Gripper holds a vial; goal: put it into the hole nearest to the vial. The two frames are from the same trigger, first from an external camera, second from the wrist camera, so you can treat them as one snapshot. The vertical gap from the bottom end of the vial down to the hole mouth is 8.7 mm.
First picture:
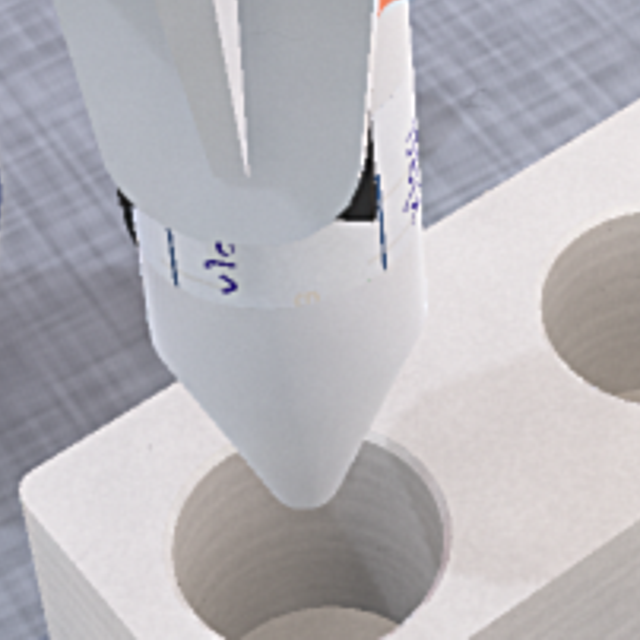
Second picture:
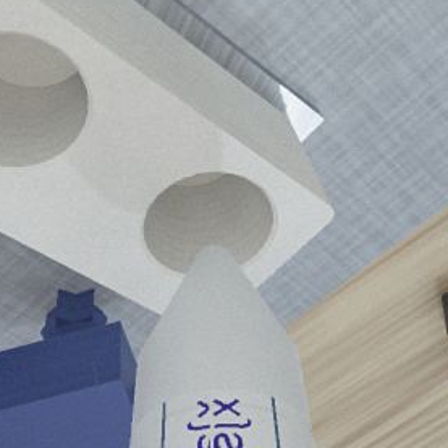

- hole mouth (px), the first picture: (307, 536)
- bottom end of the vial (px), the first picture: (305, 484)
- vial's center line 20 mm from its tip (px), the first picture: (291, 342)
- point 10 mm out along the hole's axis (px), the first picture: (301, 478)
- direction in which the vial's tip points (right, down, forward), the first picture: [0.06, 0.82, 0.57]
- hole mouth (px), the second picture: (209, 229)
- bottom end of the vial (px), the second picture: (214, 257)
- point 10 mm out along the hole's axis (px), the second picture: (216, 263)
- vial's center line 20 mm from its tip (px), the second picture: (217, 344)
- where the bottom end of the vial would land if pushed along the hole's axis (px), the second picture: (208, 228)
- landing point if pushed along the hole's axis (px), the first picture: (310, 534)
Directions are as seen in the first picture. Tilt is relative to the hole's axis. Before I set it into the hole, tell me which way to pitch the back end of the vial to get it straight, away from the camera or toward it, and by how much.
Toward the camera by 7°
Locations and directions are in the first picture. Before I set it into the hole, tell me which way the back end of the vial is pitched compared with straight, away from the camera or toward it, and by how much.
Away from the camera by 7°
